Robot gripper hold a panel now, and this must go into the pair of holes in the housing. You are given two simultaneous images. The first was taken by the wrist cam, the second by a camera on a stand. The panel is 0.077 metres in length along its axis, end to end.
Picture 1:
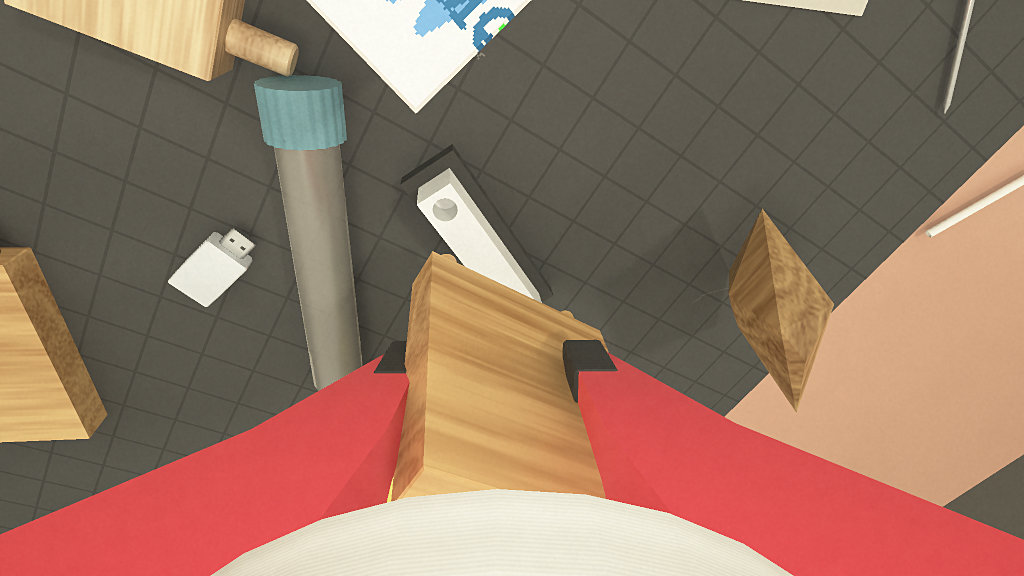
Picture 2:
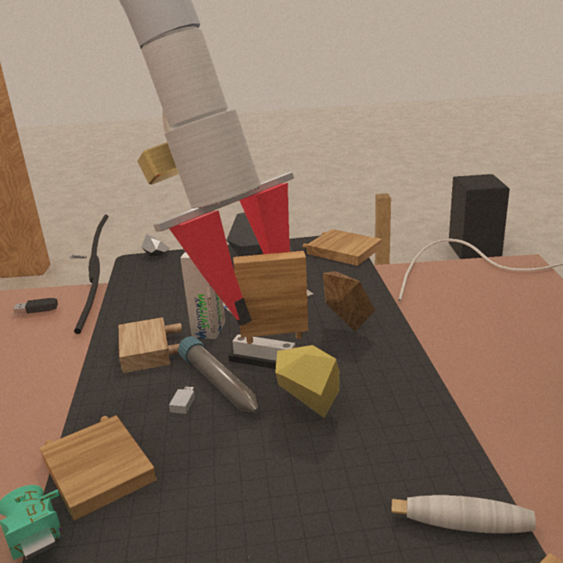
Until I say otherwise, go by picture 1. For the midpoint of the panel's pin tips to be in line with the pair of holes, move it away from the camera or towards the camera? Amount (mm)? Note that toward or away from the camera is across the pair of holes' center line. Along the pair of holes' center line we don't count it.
Towards, 8.5 mm
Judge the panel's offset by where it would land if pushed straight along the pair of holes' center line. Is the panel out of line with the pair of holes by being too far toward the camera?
No
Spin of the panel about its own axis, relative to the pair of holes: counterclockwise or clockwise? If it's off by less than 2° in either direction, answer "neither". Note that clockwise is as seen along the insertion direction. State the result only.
Counterclockwise
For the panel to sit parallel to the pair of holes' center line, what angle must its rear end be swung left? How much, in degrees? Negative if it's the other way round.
-0.7
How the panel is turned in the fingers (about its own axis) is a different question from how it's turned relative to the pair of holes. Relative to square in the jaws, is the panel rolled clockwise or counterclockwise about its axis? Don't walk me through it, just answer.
Clockwise
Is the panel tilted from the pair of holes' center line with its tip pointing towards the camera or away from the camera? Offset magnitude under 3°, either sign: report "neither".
neither
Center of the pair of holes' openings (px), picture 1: (486, 264)
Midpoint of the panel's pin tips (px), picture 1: (507, 290)
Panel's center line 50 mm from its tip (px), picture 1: (530, 416)
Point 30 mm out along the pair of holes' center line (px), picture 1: (494, 323)
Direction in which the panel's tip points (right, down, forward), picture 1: [-0.11, -0.54, 0.83]
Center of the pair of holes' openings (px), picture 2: (263, 342)
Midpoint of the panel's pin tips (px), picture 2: (274, 340)
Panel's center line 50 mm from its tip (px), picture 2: (271, 287)
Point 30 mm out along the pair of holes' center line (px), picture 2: (260, 310)
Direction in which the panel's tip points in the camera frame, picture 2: [0.05, 0.88, 0.47]
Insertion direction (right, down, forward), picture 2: [0.06, 0.89, 0.45]
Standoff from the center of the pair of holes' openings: 2.9 mm
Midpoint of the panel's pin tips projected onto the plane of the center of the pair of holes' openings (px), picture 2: (274, 343)
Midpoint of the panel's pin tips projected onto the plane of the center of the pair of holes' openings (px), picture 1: (506, 285)
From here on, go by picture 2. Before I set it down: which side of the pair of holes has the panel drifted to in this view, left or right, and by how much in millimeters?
Right, 9.4 millimeters
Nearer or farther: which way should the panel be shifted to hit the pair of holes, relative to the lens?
Farther
